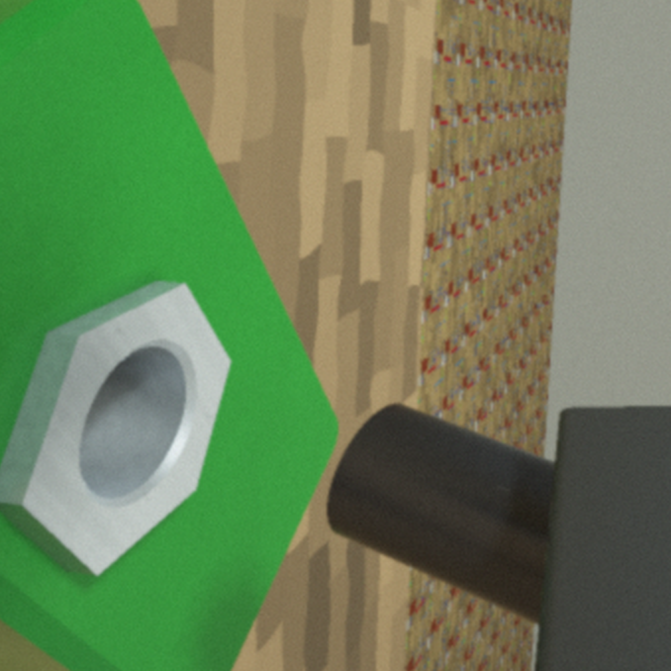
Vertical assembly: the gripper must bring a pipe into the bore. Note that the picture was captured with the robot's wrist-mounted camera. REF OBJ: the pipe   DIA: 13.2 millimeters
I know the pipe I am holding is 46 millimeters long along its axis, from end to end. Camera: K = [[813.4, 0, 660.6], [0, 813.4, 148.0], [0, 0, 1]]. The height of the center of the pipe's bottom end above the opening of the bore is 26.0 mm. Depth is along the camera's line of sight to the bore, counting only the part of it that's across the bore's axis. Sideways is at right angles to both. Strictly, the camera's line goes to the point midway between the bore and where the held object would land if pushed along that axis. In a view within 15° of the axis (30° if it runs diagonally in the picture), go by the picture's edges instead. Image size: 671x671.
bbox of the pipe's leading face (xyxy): [326, 403, 414, 535]
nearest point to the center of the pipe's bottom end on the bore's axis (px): (379, 448)
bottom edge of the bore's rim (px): (117, 499)
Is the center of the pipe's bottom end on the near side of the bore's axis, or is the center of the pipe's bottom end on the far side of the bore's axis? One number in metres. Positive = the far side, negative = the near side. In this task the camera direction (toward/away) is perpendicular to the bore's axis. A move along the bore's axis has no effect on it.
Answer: -0.0004
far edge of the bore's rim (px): (186, 426)
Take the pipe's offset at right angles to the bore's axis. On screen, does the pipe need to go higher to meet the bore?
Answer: Yes
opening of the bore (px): (143, 421)
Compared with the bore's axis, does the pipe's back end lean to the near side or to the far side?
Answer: near side
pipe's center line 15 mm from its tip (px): (502, 521)
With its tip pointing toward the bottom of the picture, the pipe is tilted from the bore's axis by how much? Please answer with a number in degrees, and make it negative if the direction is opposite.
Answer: -12.7
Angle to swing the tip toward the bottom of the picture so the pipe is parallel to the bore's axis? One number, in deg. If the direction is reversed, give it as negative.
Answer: 12.7
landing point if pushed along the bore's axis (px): (134, 439)
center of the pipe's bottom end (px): (373, 468)
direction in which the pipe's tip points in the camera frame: [-0.93, -0.22, 0.30]
